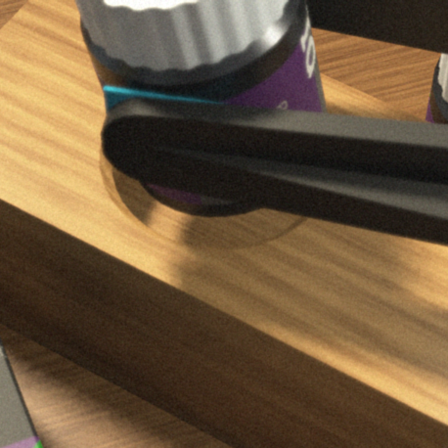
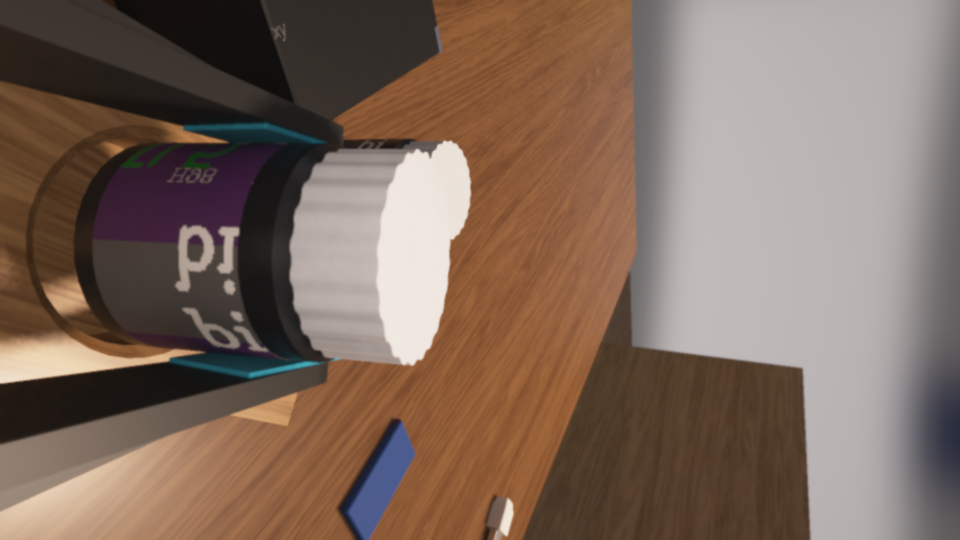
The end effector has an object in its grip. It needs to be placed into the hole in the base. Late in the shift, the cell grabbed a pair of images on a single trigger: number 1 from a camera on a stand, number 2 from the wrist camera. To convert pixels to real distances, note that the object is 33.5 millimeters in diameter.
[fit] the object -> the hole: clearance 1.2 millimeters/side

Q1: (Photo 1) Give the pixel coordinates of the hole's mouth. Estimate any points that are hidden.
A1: (218, 155)
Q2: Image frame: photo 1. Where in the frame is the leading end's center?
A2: (231, 144)
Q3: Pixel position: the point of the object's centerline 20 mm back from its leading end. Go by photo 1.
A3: (207, 61)
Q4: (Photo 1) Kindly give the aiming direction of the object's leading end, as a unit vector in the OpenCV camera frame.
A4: [0.15, 0.58, 0.80]
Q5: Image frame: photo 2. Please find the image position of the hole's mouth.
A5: (153, 243)
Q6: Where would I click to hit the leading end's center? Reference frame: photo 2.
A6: (153, 244)
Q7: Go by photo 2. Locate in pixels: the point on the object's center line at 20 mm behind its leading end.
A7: (259, 250)
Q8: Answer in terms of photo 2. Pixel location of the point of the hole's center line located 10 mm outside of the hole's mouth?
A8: (194, 246)
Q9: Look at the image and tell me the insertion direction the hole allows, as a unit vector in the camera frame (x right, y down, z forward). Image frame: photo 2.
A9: [-0.91, -0.08, 0.41]
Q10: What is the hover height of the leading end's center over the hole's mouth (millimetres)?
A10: 3.0
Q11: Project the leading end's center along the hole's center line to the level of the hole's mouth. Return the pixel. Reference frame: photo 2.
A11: (141, 243)
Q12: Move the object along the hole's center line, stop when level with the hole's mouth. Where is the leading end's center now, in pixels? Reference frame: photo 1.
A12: (231, 156)
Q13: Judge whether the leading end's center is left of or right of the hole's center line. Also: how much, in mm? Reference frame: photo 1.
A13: 2.2 mm right
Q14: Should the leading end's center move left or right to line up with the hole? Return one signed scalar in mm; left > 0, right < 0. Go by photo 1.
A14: 2.2
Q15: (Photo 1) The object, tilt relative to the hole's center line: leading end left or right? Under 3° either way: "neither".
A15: Right
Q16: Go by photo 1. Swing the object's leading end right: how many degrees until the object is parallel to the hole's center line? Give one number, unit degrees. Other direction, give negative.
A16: -11
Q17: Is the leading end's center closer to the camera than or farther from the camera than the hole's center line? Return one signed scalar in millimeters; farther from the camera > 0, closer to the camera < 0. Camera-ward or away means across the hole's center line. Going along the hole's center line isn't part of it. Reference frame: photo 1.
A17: -0.2
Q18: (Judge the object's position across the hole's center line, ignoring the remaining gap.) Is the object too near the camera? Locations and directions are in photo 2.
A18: Yes
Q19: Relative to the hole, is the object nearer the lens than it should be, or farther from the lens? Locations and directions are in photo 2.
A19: Nearer
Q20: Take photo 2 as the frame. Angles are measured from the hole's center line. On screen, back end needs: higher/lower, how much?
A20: Lower, 2°
